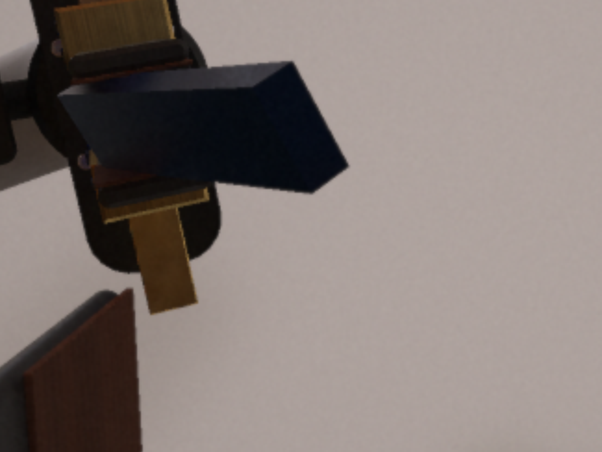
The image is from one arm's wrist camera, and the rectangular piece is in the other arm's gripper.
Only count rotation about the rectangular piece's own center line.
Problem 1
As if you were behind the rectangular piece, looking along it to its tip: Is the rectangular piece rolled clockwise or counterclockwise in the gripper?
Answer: clockwise
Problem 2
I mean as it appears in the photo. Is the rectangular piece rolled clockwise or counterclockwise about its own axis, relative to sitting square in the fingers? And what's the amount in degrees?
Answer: 19 degrees counterclockwise
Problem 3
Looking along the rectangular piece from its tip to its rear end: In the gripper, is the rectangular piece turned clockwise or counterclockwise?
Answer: counterclockwise
